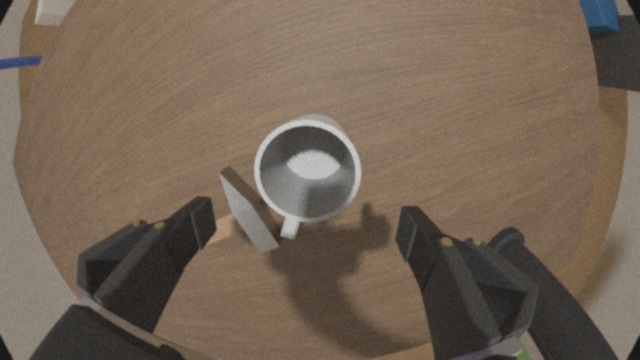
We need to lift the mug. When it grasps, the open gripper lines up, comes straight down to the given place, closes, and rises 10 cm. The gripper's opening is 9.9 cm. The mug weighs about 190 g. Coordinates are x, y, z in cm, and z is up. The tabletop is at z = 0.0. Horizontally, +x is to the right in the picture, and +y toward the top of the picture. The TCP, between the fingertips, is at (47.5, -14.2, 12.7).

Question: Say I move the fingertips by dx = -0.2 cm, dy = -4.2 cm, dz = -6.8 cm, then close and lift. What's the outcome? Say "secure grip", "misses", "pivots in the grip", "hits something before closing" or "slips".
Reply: secure grip
